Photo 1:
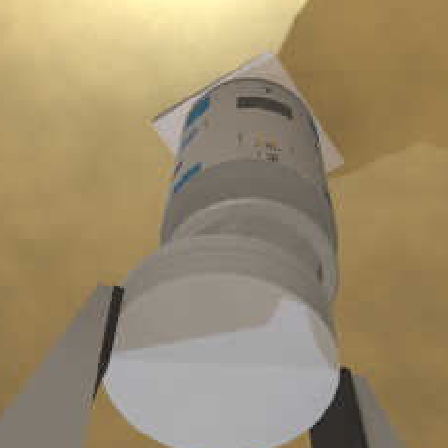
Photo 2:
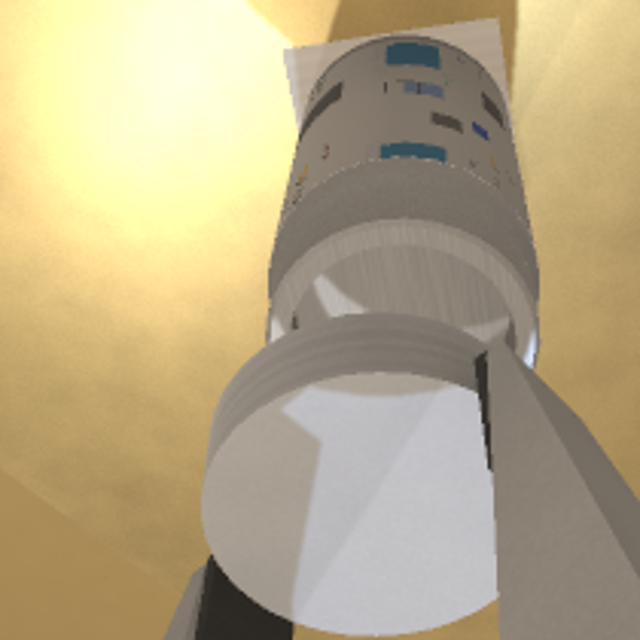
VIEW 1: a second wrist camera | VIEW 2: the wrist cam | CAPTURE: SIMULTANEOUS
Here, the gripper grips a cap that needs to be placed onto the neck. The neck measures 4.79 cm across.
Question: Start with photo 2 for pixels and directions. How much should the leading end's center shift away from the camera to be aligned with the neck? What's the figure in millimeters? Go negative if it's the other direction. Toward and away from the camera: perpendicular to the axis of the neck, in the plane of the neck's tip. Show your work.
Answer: Photo 2: leading end at x=374, y=451, neck at x=402, y=345
Photo 1: leading end at x=222, y=327, neck at x=248, y=281
Let g be the gap along the axis, d the offset away from photo 2's camera, and s the offset to the right in photo 2
s ≈ -4.0 mm
In photo 2 it looks 16.9 mm out along the axis: 0.53 g + 0.85 d + 0.02 s = 16.9
In photo 1 it looks -6.3 mm across the axis (right is positive): -0.93 d + 0.37 s = -6.3
Solving: g = 23.7 mm, d = 5.2 mm
So: -5.2
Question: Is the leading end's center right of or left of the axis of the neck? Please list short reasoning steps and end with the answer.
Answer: Leading end at x=374, y=451, neck at x=402, y=345
Gap along the axis ≈ 23.8 mm
Pushed straight on, it lands at x=378, y=369
Its miss has a component of 23.2 px left
Scale that way ≈ 5.75 px/mm
Offset = 23.2 / 5.75 = 4.0 mm
So: Left
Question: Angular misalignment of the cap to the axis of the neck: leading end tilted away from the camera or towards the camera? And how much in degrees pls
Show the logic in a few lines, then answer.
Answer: If it were straight, the cap would be seen about 37° from end-on
It's seen about 39° from end-on
Its tail end leans 39 - 37 = 2° away from the camera, so its leading end points towards the camera
So: 2° towards
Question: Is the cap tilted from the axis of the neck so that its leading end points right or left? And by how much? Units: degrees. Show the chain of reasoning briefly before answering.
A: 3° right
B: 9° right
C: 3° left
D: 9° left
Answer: Leading end at x=374, y=451
10 mm back along its center line: x=376, y=492
If it were straight, that would be at x=373, y=491
The difference has a component of 4.0 px right
At about 6.6 px/mm, that's 4.0 / 6.6 = 0.6 mm
Its tail end leans asin(0.6 / 10) = 3° that way, so its leading end points left
So: C
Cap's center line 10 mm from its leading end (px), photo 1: x=220, y=355
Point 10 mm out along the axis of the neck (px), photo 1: x=248, y=301
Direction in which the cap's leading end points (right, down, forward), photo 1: [0.04, -0.50, 0.86]
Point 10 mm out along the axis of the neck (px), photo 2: x=402, y=377
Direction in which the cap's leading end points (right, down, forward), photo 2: [-0.03, -0.50, 0.86]
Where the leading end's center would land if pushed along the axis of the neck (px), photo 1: x=224, y=275
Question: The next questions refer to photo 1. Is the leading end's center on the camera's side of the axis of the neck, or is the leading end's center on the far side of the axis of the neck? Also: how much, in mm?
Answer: 1.6 mm to the camera's side
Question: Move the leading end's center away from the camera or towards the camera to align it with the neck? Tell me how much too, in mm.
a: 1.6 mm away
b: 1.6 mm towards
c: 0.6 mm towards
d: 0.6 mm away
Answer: a
